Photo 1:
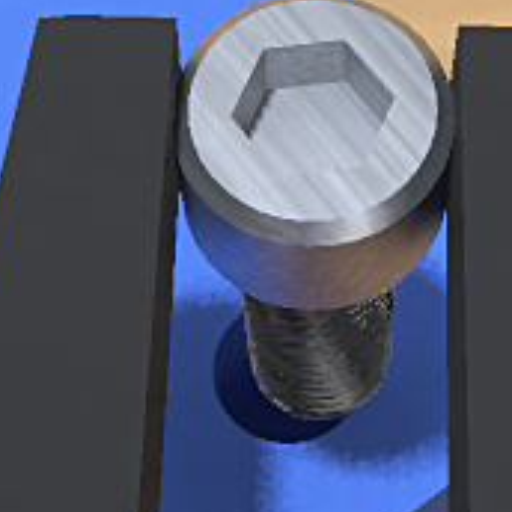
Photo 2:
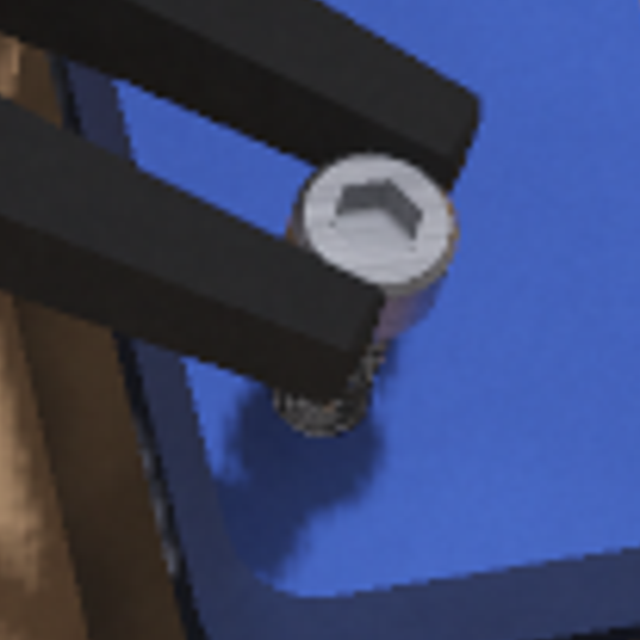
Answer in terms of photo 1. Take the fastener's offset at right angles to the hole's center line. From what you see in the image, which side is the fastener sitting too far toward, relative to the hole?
The right
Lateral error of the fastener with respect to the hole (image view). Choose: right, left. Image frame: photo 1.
Right
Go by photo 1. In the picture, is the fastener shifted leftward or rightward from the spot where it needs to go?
It's shifted rightward.
